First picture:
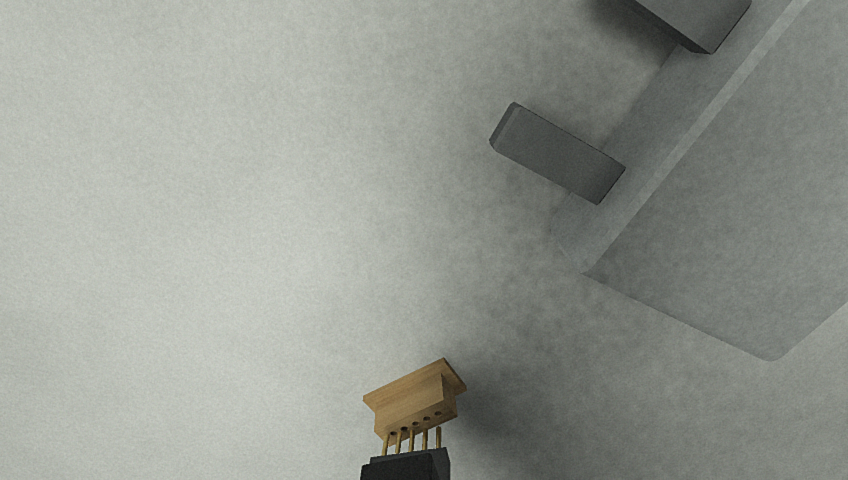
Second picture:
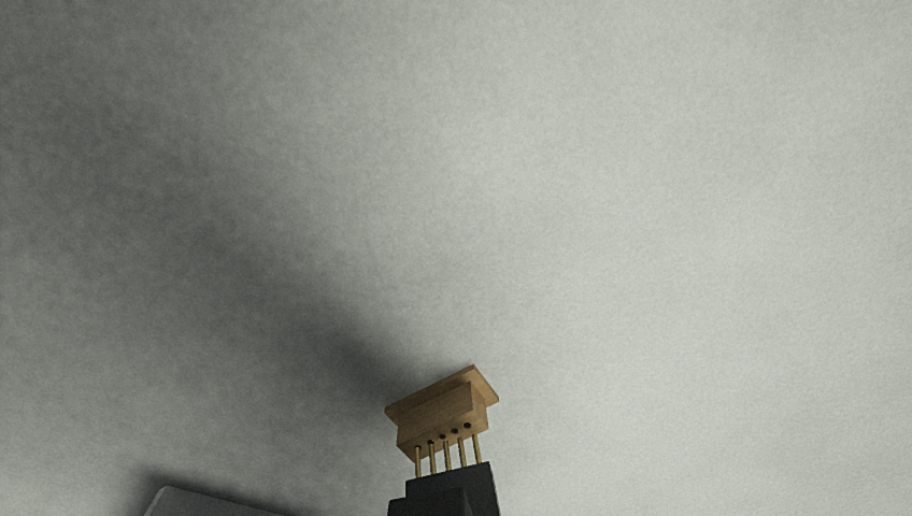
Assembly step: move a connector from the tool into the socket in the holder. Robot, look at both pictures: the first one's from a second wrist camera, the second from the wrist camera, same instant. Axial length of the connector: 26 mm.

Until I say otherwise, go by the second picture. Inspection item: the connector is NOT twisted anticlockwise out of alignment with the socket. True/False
True
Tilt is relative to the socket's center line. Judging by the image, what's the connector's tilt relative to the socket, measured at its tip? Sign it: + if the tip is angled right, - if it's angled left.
-5°
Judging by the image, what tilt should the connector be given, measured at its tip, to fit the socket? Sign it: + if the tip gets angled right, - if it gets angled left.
5°
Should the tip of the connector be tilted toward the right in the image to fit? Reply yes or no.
yes
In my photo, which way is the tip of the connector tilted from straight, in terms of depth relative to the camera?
Toward the camera
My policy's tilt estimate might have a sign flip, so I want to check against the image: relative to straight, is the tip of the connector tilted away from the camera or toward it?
The tip is tilted toward the camera.
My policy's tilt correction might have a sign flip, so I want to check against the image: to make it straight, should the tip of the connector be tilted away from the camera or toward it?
The tip should be tilted away from the camera.
